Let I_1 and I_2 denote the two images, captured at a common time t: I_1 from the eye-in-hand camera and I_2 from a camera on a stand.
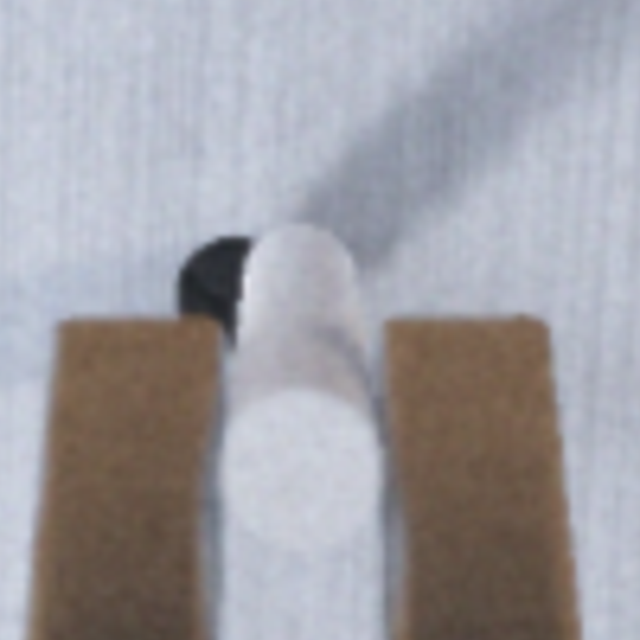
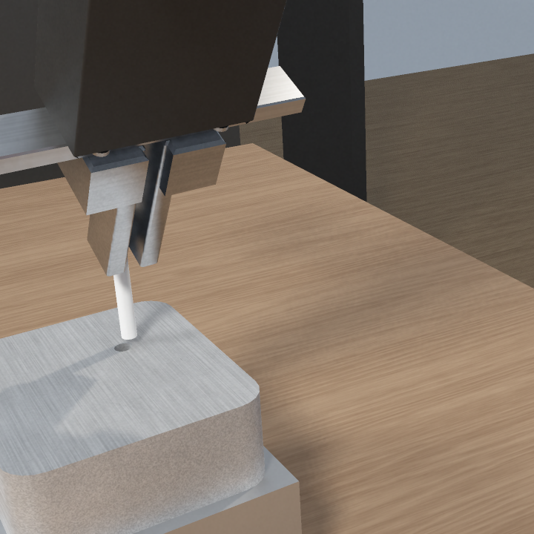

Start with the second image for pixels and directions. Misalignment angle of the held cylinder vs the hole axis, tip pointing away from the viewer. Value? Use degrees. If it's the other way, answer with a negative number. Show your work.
If it were straight, the held cylinder would be seen about 64° from end-on
It's seen about 64° from end-on
Its back end leans 64 - 64 = 0°
Final answer: 0
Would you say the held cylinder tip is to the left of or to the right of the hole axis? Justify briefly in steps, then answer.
Tip at (129, 335), hole at (123, 347)
Gap along the axis ≈ 2.6 mm
Pushed straight in, it lands at (130, 343)
Its miss has a component of 7.7 px to the right
Scale that way ≈ 3.15 px/mm
Offset = 7.7 / 3.15 = 2.4 mm
Final answer: right
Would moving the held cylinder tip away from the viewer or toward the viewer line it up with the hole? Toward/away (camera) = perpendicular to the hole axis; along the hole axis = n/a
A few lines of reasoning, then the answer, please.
Tip at (129, 335), hole at (123, 347)
Gap along the axis ≈ 2.6 mm
Pushed straight in, it lands at (130, 343)
Its miss has a component of 3.0 px away from the viewer
Scale that way ≈ 1.41 px/mm
Offset = 3.0 / 1.41 = 2.1 mm
Final answer: toward
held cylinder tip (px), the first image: (299, 279)
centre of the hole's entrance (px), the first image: (234, 296)
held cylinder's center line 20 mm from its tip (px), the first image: (300, 350)
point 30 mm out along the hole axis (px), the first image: (217, 414)
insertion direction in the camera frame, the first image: [-0.01, -0.19, 0.98]
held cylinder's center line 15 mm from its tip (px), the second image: (123, 293)
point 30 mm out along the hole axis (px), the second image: (111, 261)
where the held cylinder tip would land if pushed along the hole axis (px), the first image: (299, 271)
